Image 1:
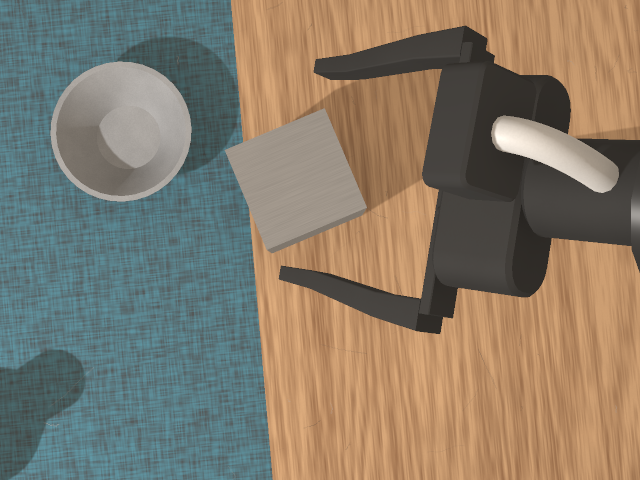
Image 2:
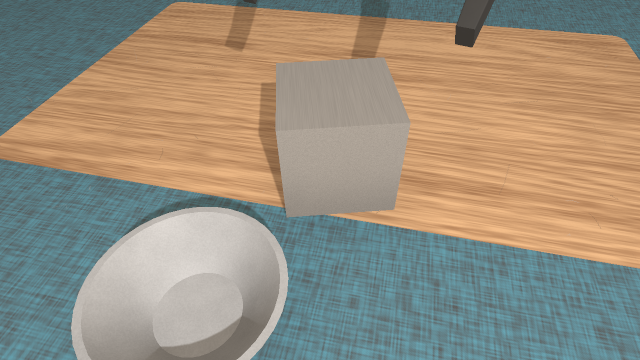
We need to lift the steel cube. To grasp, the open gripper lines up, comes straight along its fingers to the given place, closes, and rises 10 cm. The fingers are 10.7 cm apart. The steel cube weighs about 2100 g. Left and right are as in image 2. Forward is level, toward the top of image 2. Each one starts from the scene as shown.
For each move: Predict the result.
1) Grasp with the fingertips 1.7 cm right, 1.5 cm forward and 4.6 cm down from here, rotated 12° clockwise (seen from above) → It slips out as the fingers close.
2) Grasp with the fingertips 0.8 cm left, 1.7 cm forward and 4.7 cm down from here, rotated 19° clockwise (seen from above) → A finger hits the steel cube on the way in.
